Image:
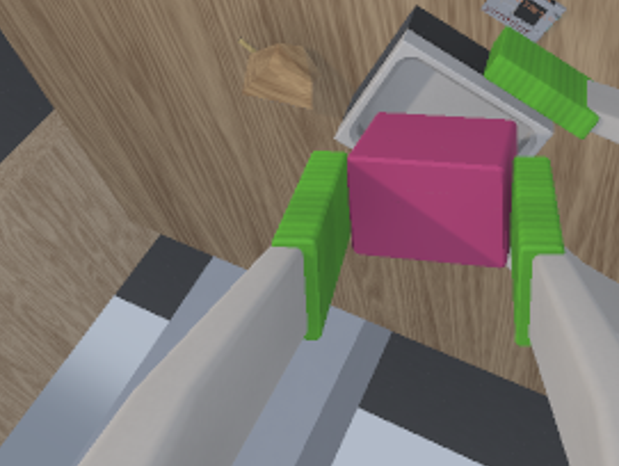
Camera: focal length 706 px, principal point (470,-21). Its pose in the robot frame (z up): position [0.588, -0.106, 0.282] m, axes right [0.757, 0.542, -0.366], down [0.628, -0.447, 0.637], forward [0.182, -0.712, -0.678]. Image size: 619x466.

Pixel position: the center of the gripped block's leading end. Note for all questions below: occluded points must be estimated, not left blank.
(447,160)
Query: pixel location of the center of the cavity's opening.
(442,136)
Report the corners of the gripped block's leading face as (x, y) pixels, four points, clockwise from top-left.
(378,113), (514,121), (515,207), (384,197)
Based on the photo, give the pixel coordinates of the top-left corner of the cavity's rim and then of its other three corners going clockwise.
(407,57), (535,136), (474,210), (350,137)
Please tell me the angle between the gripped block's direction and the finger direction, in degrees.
9.2
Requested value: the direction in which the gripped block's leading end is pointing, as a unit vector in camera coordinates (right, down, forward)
[0.18, -0.27, 0.95]
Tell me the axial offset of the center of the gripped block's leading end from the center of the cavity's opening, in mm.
8.1
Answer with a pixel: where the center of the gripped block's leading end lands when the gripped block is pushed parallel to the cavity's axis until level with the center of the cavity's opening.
(450,141)
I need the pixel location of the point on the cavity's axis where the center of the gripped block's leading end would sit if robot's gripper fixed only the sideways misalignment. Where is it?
(438,156)
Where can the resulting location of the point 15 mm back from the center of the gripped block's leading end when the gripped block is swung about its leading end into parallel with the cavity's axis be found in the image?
(440,201)
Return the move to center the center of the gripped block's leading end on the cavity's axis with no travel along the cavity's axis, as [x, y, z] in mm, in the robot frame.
[-2.2, -0.4, 0.2]
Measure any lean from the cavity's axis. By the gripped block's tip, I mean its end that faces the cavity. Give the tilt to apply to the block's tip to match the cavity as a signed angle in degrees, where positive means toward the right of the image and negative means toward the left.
-7.3°
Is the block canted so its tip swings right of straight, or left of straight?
Right
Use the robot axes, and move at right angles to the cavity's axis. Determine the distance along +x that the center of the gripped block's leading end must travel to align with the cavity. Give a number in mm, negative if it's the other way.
-2.2
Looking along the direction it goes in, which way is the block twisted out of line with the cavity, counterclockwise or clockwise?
It's twisted 35.7° counterclockwise out of line.
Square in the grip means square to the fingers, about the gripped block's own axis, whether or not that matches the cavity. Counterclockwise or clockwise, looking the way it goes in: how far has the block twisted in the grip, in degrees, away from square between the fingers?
counterclockwise, 2.6 degrees
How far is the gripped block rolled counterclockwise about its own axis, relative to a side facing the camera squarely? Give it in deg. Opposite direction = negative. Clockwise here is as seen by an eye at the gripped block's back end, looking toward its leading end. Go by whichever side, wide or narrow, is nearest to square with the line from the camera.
+22.1
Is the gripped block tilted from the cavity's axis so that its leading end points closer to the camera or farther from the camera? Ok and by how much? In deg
3.7° farther
